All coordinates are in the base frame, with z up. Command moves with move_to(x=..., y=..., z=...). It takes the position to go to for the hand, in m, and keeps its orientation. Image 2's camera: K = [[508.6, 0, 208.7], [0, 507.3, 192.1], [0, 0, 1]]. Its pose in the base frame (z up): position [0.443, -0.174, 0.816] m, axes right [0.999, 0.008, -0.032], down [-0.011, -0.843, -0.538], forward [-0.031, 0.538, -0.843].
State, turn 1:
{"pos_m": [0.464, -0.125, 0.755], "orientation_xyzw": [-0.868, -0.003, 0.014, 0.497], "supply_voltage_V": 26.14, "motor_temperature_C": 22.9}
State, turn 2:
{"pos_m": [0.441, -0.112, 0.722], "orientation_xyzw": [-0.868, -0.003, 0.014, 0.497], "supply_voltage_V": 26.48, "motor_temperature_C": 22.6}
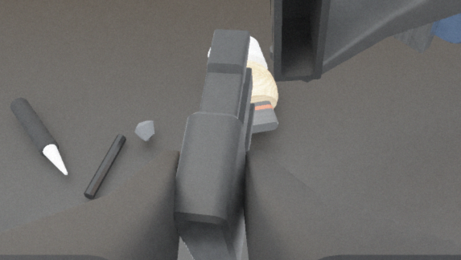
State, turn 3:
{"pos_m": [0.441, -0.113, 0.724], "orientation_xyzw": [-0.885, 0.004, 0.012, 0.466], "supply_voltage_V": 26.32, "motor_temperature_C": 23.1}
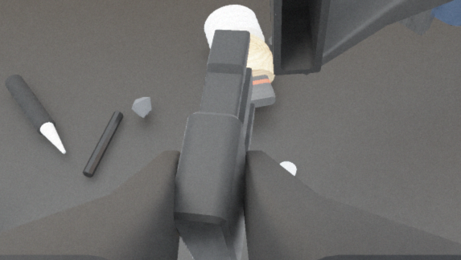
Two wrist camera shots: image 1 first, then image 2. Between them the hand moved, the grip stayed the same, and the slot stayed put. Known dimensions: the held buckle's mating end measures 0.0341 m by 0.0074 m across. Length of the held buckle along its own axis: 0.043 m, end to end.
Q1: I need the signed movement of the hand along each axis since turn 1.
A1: [-0.023, 0.012, -0.031]

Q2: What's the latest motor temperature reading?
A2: 23.1 C

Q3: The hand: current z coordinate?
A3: 0.724
